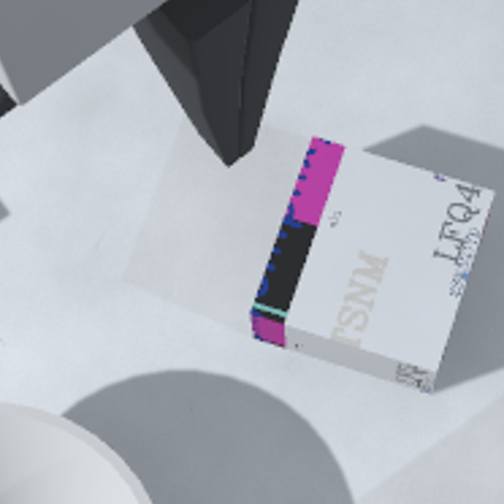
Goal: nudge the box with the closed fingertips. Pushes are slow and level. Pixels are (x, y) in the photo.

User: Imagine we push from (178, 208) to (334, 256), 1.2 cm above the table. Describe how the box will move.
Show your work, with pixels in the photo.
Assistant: In the photo, it goes mostly right.
The center of mass is at (372, 266).
The push's line passes through the center of mass.
Pushing right, through the center of mass, slides it with almost no turn.
Answer: It slides along with almost no turn.
